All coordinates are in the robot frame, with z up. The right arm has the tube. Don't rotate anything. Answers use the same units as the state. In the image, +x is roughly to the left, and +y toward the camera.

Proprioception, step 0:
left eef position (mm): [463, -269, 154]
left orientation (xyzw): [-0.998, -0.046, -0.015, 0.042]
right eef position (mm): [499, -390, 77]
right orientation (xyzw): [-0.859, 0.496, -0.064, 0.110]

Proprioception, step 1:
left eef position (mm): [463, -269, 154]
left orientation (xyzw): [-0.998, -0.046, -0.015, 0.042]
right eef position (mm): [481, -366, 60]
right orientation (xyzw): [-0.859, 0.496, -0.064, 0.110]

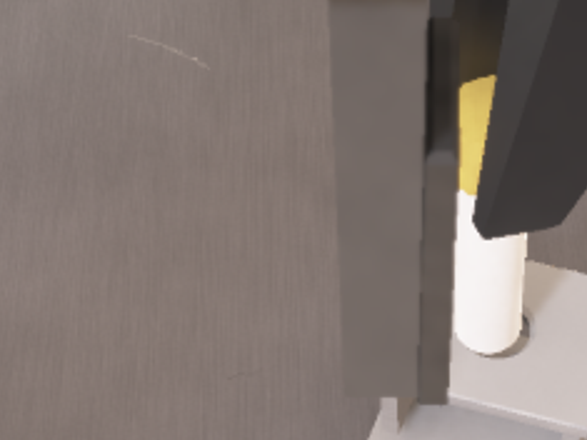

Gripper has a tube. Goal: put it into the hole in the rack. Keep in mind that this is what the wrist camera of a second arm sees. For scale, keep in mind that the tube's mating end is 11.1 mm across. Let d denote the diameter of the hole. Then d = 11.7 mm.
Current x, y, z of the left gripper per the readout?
[463, -269, 154]
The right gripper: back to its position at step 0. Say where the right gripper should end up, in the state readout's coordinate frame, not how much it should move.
[499, -390, 77]
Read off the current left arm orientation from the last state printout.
[-0.998, -0.046, -0.015, 0.042]
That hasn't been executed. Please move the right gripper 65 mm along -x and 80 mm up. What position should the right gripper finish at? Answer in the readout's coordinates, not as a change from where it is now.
[416, -366, 140]
